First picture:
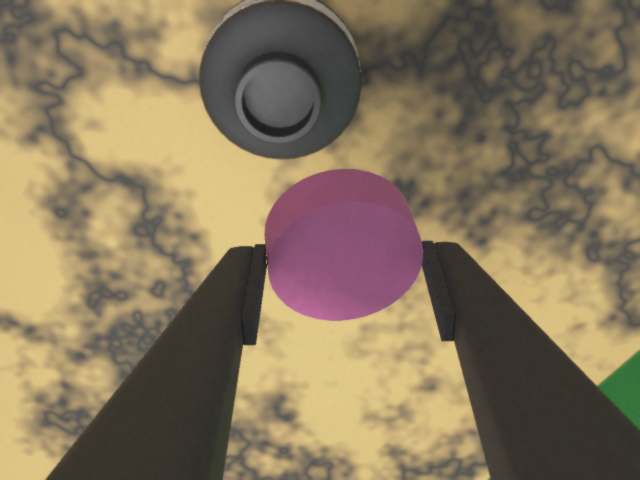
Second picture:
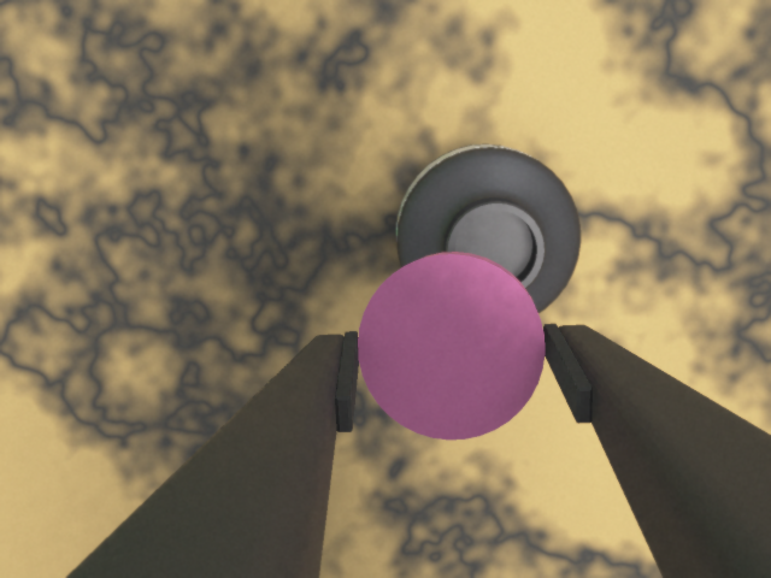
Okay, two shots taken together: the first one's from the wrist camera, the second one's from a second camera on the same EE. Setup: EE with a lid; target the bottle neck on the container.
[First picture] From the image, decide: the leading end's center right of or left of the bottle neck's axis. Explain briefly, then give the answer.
Leading end at (338, 230), bottle neck at (277, 103)
Gap along the axis ≈ 87.6 mm
Pushed straight on, it lands at (332, 100)
Its miss has a component of 54.5 px right
Scale that way ≈ 2.96 px/mm
Offset = 54.5 / 2.96 = 18.4 mm
Answer: right

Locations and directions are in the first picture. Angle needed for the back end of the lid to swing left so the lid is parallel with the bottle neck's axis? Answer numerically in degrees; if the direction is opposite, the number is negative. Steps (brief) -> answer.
Leading end at (338, 230)
10 mm back along its center line: (344, 258)
If it were straight, that would be at (339, 252)
The difference has a component of 5.9 px right
At about 4.53 px/mm, that's 5.9 / 4.53 = 1.3 mm
Its back end leans asin(1.3 / 10) = 7° that way, so its leading end points left
Answer: +7

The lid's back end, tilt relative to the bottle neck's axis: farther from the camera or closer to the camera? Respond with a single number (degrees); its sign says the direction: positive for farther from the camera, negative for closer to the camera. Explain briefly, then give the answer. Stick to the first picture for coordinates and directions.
Leading end at (338, 230)
10 mm back along its center line: (344, 258)
If it were straight, that would be at (339, 252)
The difference has a component of 5.3 px farther from the camera
At about 3.86 px/mm, that's 5.3 / 3.86 = 1.4 mm
Its back end leans asin(1.4 / 10) = 8° that way, so its leading end points closer to the camera
Answer: +8
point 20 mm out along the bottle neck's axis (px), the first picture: (274, 125)
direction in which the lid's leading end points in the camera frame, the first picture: [-0.13, -0.62, 0.77]
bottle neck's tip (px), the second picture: (495, 251)
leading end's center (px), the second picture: (453, 338)
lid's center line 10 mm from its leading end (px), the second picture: (450, 345)
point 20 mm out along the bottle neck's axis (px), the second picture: (504, 264)
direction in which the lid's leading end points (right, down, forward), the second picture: [0.13, -0.07, 0.99]
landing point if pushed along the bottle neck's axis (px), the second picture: (433, 256)

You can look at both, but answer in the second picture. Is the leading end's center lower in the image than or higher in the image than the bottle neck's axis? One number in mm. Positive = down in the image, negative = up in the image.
+1.4
